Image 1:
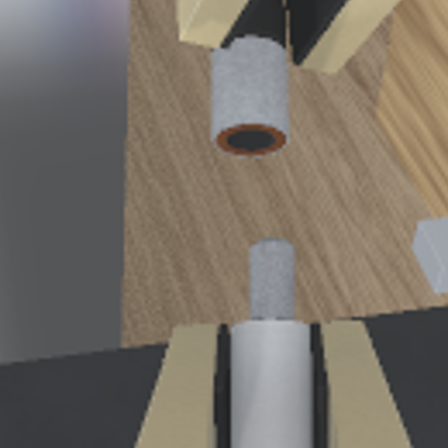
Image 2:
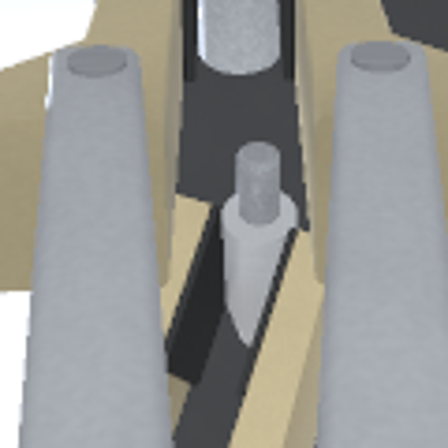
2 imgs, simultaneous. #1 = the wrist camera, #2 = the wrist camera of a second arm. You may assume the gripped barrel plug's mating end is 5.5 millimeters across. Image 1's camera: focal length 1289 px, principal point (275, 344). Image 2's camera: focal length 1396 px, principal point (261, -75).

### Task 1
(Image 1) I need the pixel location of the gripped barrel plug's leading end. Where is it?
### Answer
(272, 241)

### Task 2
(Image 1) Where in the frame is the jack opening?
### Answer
(251, 140)

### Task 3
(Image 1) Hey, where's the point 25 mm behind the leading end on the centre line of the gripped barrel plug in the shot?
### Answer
(270, 442)

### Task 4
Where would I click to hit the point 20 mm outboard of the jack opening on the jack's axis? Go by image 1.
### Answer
(254, 288)

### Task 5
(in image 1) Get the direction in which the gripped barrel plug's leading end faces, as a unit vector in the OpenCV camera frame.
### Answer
[0.01, -0.98, 0.21]

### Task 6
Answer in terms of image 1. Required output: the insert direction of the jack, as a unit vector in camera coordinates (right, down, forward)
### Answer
[-0.03, -0.96, 0.29]

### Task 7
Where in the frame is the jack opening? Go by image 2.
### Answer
(240, 50)

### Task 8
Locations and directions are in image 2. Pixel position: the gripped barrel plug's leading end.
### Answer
(258, 152)

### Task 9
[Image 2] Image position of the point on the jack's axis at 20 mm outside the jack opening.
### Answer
(243, 180)

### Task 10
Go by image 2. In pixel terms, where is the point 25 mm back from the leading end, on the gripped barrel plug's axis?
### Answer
(261, 287)

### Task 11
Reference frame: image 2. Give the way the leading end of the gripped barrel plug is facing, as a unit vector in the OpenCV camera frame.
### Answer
[-0.02, -0.82, -0.57]

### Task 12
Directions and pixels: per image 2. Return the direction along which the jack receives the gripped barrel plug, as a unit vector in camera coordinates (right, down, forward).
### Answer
[-0.01, -0.87, -0.49]

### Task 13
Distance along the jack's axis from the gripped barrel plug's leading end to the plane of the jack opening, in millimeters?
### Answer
14.2 mm

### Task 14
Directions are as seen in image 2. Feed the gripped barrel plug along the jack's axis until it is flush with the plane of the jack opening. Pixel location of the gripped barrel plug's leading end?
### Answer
(256, 58)

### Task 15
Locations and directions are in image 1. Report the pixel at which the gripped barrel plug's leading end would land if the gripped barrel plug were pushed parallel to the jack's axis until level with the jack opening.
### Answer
(270, 137)

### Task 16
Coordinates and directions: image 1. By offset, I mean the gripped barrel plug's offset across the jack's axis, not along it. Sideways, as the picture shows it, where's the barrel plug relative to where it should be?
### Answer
Too far right

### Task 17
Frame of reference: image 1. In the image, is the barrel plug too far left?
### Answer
No

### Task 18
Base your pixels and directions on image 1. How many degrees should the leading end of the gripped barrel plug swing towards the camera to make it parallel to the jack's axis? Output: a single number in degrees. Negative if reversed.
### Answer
-5
